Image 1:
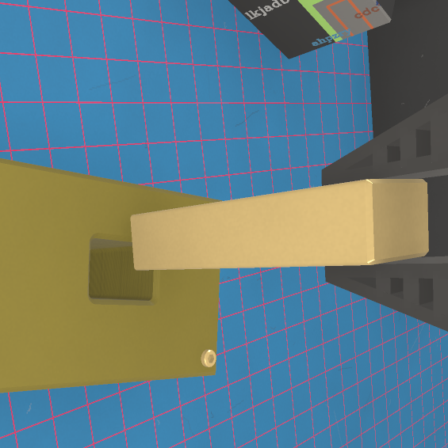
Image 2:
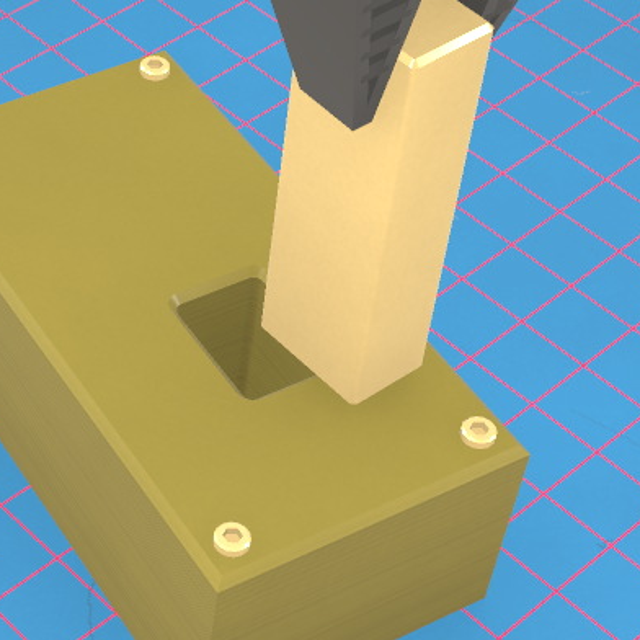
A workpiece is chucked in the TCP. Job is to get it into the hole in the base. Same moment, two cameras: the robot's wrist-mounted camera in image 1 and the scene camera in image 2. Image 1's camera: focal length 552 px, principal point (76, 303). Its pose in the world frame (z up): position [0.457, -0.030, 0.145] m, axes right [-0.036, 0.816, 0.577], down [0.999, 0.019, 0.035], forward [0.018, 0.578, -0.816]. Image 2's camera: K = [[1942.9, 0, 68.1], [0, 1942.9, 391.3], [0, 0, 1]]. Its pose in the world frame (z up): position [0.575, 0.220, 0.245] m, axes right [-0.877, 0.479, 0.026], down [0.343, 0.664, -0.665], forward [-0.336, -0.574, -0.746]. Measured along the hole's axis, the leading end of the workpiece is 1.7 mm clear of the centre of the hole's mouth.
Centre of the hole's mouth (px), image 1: (126, 270)
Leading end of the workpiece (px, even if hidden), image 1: (160, 240)
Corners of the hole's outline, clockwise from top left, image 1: (93, 237), (157, 244), (155, 301), (91, 299)
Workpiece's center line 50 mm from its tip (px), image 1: (341, 224)
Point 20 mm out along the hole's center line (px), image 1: (183, 269)
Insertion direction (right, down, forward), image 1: [-0.58, -0.04, 0.82]
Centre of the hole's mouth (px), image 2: (253, 330)
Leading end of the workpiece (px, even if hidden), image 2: (340, 347)
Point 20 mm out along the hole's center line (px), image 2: (267, 233)
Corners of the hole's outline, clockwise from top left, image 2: (172, 301), (258, 268), (337, 361), (249, 396)
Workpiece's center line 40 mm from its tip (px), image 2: (375, 135)
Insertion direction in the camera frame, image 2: [-0.03, 0.66, 0.75]
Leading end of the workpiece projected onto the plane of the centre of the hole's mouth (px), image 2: (338, 355)
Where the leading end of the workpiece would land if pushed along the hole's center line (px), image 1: (155, 240)
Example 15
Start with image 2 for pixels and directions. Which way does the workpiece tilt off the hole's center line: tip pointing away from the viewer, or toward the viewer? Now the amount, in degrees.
Toward, 1°
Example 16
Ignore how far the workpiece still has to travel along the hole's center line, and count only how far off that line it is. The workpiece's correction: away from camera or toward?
Away from the camera.
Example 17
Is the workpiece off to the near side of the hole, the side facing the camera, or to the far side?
near
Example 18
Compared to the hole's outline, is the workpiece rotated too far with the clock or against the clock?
against
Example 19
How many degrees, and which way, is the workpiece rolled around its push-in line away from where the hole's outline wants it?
8° counterclockwise.
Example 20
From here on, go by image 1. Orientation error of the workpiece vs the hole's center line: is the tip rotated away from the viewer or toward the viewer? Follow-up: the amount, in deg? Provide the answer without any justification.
Away, 1°
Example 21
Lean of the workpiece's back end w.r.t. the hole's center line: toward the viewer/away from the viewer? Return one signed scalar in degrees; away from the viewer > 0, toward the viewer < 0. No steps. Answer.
-1
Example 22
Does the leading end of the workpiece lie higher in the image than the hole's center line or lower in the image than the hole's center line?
Higher
